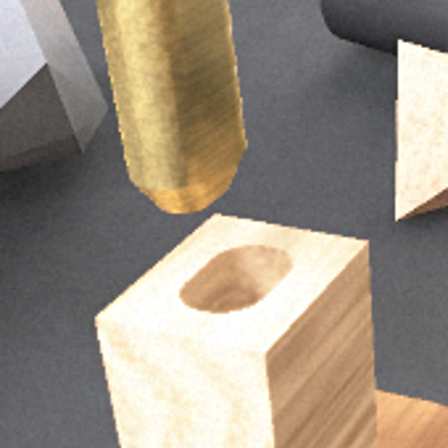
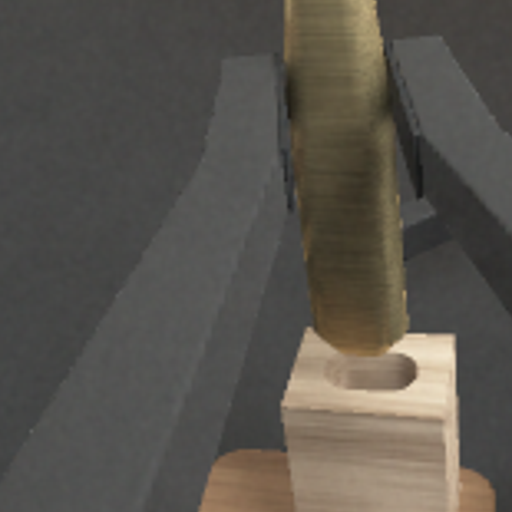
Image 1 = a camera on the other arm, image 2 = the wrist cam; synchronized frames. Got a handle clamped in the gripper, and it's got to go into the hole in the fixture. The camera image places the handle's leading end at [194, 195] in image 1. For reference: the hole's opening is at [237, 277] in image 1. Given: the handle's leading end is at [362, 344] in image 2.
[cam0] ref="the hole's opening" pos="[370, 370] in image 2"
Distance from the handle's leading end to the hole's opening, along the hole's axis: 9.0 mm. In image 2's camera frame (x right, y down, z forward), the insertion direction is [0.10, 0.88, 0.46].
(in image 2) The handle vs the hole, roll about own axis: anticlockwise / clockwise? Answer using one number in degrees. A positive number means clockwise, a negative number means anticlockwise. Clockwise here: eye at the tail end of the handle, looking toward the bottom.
3
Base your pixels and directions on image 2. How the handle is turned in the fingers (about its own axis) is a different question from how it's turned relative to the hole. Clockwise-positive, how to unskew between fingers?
-18°
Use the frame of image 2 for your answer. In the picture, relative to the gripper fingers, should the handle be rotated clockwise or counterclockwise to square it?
It should be rotated counterclockwise.
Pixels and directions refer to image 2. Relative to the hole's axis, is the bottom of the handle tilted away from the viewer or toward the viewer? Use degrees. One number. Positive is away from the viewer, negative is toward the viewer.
1
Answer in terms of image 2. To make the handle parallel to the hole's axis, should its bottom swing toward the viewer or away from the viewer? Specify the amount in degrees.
toward, 1°
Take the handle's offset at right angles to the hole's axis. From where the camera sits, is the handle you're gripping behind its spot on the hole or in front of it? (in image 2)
In front
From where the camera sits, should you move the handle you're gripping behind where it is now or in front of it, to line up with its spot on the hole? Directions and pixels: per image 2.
Behind
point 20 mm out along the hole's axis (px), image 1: [216, 101]
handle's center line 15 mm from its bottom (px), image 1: [172, 55]
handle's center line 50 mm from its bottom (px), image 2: [335, 69]
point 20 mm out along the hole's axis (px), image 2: [362, 274]
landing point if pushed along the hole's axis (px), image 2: [366, 387]
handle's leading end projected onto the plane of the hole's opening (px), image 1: [204, 271]
